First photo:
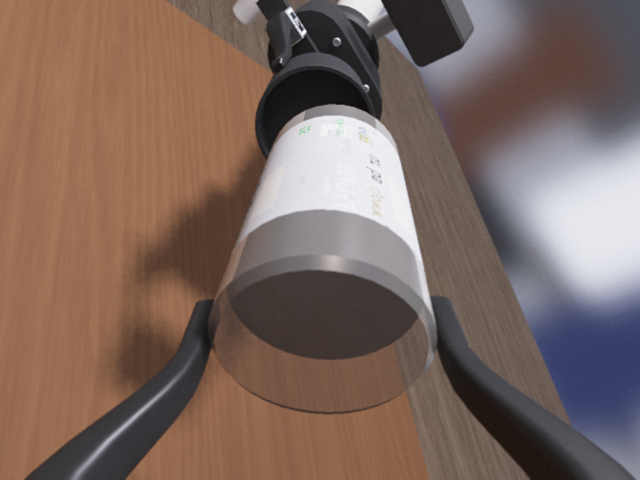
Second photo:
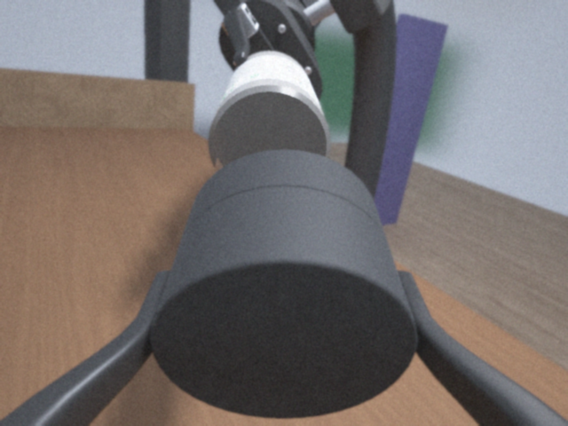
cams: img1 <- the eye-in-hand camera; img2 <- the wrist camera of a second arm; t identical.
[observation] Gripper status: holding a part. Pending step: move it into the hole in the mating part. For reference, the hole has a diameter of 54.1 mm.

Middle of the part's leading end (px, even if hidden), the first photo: (334, 166)
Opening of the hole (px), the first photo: (315, 129)
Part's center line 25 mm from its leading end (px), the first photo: (331, 198)
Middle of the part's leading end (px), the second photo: (269, 149)
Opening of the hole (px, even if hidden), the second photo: (283, 232)
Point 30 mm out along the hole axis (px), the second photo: (283, 182)
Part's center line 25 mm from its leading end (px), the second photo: (269, 129)
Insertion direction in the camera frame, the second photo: [0.00, 0.59, -0.80]
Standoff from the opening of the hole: 46 mm
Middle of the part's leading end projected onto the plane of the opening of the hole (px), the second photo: (265, 219)
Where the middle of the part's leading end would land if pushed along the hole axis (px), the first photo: (330, 132)
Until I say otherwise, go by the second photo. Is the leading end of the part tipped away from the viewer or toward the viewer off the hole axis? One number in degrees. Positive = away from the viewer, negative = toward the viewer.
-6
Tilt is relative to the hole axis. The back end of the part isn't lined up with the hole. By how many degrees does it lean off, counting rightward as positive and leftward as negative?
-2°
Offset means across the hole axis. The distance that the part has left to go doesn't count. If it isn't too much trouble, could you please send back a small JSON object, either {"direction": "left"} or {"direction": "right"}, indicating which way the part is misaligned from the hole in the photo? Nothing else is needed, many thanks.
{"direction": "left"}
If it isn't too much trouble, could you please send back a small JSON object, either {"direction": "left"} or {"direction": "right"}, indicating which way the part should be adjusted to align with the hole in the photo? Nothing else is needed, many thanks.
{"direction": "right"}
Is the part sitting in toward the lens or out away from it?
in
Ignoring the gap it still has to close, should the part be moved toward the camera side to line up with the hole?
No
